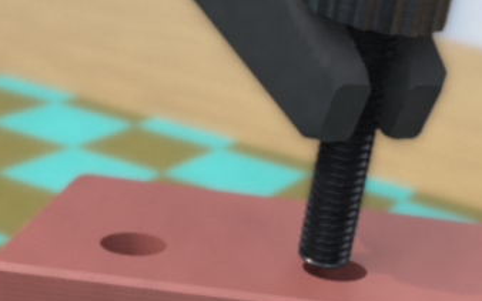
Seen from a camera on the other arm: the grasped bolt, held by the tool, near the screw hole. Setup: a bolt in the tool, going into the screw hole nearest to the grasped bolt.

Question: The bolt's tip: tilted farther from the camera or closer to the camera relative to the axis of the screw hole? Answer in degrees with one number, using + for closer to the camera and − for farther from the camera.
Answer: -8

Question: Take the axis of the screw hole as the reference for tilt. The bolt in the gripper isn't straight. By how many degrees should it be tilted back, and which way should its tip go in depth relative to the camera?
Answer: 8°, tip toward the camera

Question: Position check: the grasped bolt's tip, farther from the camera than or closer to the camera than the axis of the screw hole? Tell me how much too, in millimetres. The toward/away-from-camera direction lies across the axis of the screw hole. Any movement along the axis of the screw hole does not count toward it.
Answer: farther, 2.0 mm

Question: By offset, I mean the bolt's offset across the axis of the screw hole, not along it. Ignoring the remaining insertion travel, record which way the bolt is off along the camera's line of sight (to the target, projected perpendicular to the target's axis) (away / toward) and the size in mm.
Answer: Away, 2.0 mm

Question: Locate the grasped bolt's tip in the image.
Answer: [323, 256]

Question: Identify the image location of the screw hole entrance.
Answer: [334, 269]

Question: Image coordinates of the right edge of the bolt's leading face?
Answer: [349, 261]

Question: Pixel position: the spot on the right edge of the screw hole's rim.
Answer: [367, 272]

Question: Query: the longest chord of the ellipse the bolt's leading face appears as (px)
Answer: 52 px

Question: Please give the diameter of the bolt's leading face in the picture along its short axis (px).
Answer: 25 px

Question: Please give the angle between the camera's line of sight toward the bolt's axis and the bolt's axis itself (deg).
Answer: 62 deg

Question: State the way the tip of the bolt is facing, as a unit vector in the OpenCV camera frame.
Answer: [-0.21, 0.82, 0.53]

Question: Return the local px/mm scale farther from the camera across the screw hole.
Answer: 3.3

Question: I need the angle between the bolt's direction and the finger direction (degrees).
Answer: 72 deg

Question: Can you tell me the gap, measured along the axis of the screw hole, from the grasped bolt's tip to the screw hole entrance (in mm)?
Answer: 0.6 mm

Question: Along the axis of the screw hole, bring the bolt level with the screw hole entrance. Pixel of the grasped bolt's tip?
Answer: [322, 261]

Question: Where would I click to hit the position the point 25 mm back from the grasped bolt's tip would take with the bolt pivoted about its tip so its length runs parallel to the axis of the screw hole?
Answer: [349, 22]
